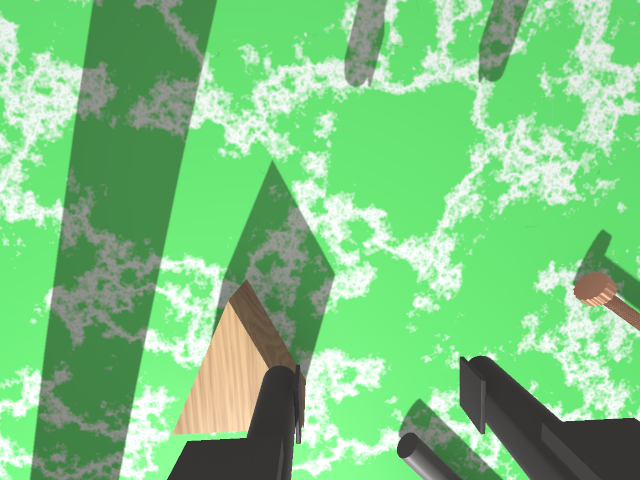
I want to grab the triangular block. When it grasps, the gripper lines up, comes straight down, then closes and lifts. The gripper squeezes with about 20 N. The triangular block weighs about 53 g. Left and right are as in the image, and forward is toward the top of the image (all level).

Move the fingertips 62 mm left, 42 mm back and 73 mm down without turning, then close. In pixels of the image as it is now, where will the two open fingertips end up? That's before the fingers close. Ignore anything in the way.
(198, 388) and (294, 383)

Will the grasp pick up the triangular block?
No.
